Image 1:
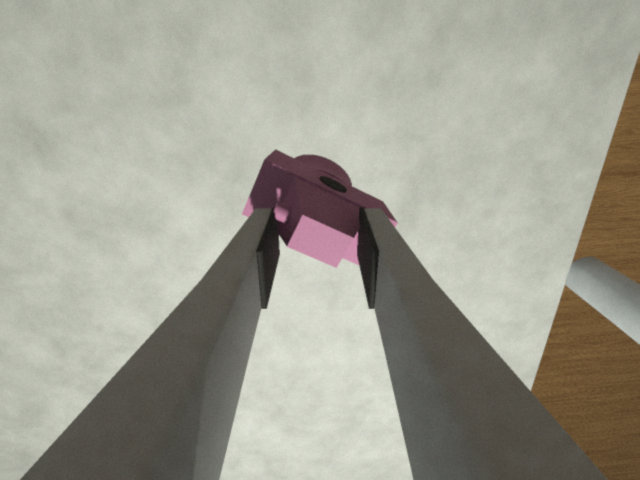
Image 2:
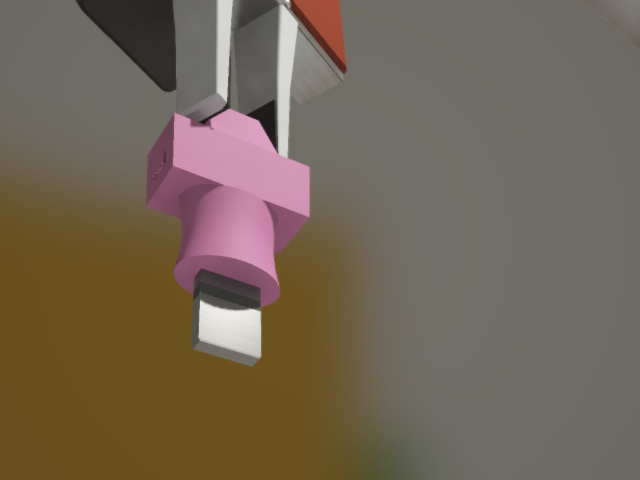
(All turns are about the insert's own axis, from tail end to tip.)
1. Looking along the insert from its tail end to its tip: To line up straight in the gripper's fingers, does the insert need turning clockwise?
no
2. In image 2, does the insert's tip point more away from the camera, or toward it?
toward
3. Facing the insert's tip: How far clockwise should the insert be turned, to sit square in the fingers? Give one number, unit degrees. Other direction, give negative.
26
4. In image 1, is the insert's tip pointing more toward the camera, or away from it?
away
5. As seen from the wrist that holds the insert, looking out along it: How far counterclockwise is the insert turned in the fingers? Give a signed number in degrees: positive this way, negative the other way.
-26
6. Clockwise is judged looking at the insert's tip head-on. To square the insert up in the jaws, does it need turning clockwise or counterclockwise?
clockwise
